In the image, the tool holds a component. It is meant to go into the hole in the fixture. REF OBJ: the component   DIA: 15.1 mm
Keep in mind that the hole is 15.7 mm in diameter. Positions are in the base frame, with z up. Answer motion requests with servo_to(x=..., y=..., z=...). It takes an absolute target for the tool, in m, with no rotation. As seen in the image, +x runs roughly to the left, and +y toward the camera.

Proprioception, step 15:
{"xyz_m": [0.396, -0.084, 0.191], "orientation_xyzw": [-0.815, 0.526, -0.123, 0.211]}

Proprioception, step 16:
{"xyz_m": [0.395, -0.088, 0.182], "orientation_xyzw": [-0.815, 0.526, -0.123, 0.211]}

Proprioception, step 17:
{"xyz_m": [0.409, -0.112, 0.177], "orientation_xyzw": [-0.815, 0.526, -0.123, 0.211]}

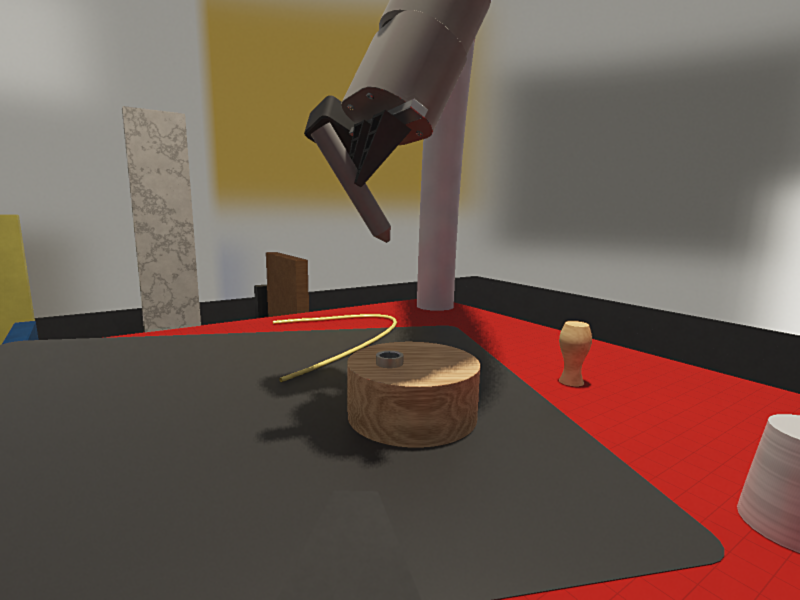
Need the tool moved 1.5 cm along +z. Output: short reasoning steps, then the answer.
Now at [0.409, -0.112, 0.177]
Move by [0.000, 0.000, 0.015]
x: 0.409 + 0.000 = 0.409
y: -0.112 + 0.000 = -0.112
z: 0.177 + 0.015 = 0.192
Answer: servo_to(x=0.409, y=-0.112, z=0.192)
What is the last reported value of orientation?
[-0.815, 0.526, -0.123, 0.211]
